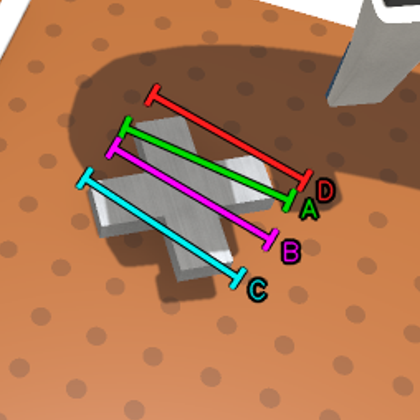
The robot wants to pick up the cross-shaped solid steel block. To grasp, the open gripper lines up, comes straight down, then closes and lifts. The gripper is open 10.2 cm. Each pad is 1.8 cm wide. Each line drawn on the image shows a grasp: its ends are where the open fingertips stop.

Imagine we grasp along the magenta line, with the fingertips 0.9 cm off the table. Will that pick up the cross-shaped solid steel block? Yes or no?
Yes
